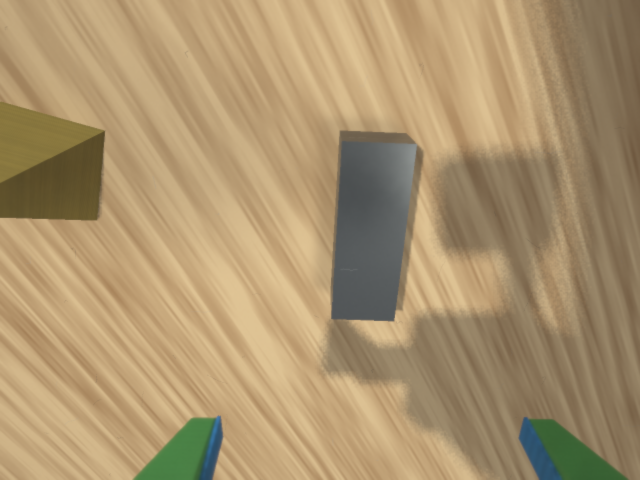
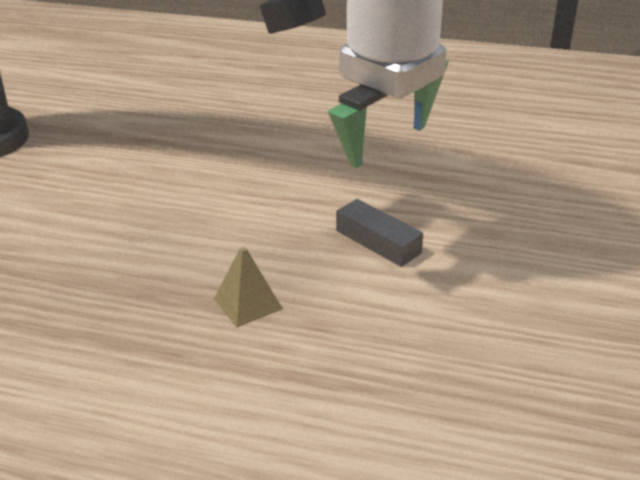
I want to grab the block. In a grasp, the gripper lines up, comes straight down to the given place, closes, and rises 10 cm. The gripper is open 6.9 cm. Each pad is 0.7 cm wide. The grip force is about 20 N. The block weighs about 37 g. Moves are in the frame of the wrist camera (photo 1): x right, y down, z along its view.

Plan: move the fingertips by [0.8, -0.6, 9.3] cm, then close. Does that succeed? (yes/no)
no

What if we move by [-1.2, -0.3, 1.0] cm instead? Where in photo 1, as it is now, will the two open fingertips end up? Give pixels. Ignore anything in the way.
[182, 399] and [454, 400]

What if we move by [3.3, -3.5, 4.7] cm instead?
[350, 264] and [554, 265]
